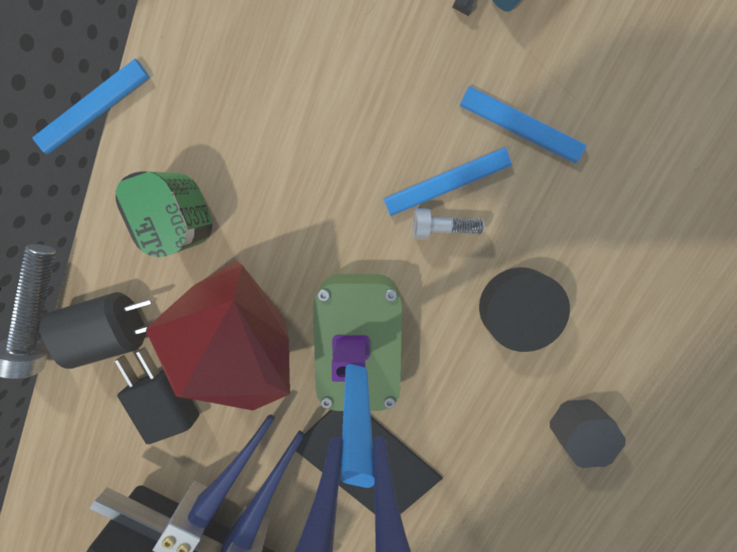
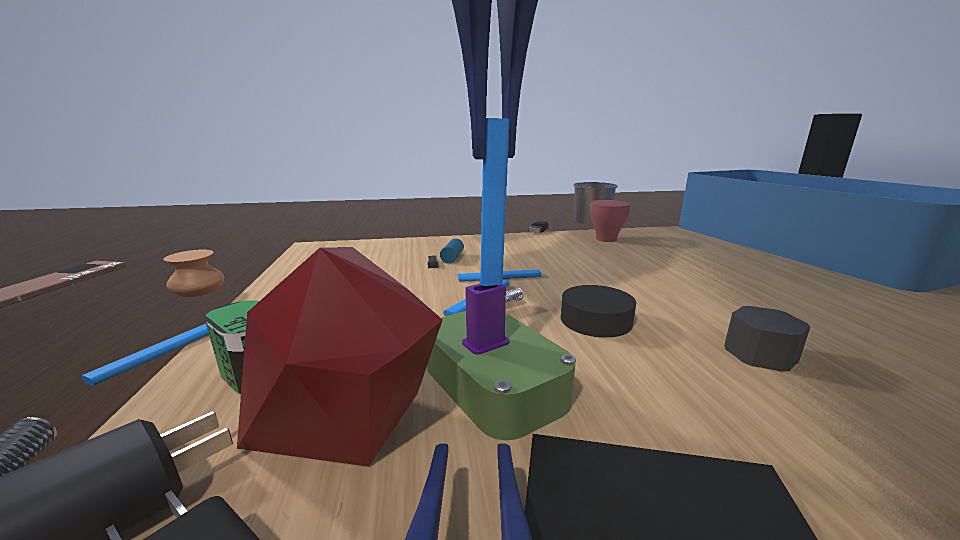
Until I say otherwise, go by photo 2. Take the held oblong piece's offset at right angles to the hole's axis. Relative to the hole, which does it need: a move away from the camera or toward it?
toward
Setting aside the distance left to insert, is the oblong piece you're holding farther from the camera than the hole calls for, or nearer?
Farther
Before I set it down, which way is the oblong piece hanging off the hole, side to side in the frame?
Right
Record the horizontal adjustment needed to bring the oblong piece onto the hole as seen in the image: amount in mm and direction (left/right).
2.3 mm left
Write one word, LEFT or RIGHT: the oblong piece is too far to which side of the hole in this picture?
RIGHT
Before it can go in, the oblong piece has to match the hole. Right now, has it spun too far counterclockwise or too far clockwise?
clockwise
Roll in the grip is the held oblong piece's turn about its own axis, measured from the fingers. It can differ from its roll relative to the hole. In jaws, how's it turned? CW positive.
+16°
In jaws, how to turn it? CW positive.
-16°
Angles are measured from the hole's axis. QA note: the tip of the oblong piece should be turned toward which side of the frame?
Right
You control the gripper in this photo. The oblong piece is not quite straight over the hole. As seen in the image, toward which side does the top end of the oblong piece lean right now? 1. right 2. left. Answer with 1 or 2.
1
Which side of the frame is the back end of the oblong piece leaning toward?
Right
